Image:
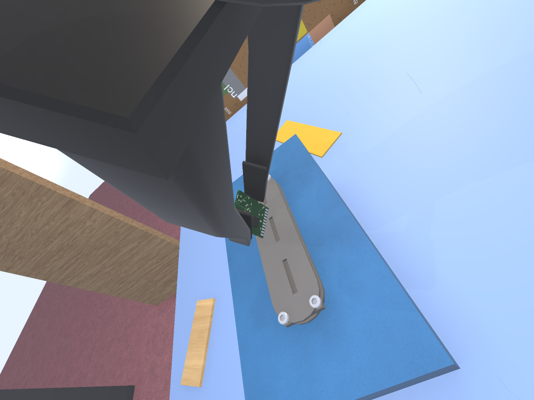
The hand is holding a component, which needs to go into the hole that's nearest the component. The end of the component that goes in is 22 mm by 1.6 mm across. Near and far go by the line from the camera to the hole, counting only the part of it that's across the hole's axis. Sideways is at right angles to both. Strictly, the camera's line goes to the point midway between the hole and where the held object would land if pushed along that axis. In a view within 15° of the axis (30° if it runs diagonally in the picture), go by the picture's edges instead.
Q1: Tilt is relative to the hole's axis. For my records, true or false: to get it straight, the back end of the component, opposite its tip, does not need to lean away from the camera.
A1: False
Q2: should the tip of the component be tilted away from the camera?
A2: no
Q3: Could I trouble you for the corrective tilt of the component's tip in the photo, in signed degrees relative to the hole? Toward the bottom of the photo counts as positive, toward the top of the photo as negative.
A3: +6°
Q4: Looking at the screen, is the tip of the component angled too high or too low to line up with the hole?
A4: Too high
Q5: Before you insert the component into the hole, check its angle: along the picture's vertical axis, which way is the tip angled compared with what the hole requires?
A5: Up
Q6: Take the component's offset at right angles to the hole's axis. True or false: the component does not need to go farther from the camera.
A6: False
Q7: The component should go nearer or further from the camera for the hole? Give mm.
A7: Further, 4.3 mm.
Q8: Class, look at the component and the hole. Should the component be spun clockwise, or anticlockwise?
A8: anticlockwise
